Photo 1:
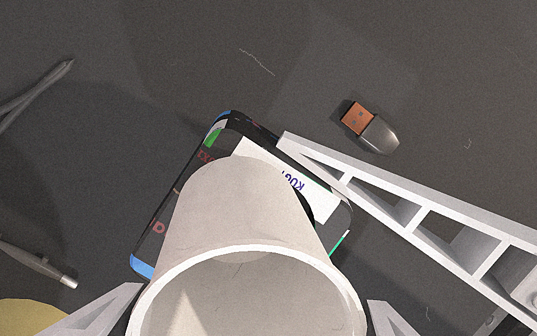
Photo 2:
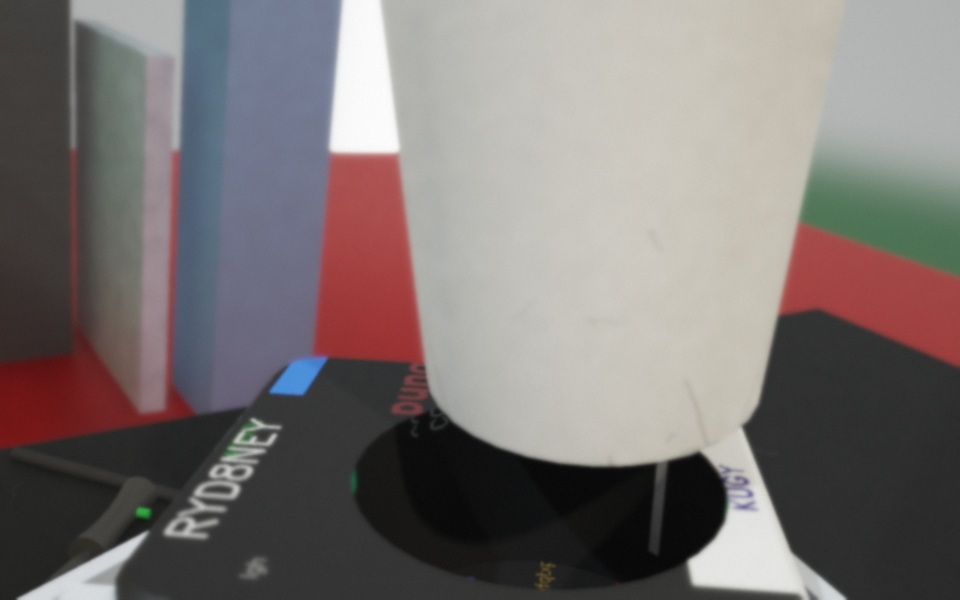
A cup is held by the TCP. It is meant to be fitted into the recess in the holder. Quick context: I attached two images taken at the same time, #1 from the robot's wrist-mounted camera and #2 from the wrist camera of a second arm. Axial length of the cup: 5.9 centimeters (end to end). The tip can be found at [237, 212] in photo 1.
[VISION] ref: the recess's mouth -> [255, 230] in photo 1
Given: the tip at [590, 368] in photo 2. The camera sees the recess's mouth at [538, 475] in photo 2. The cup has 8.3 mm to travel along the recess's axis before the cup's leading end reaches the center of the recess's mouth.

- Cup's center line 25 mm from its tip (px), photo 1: [241, 256]
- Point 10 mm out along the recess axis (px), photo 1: [255, 244]
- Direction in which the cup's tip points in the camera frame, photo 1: [-0.10, -0.37, 0.92]
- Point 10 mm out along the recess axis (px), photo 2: [543, 387]
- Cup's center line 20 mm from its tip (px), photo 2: [597, 196]
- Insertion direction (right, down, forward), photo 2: [-0.03, 0.95, 0.32]
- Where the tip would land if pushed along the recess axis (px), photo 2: [586, 435]
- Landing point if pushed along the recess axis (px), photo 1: [238, 202]
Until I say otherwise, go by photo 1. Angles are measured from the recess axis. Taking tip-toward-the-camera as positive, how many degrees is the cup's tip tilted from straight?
5 degrees
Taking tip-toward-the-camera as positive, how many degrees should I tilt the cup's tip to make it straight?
-5 degrees
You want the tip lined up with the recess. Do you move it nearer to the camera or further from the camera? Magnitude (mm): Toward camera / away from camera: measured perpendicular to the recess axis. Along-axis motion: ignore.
9 mm further
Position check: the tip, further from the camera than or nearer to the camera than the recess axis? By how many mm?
9 mm nearer
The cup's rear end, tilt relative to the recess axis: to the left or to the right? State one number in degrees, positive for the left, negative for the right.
-5
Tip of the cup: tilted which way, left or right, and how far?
5° to the left
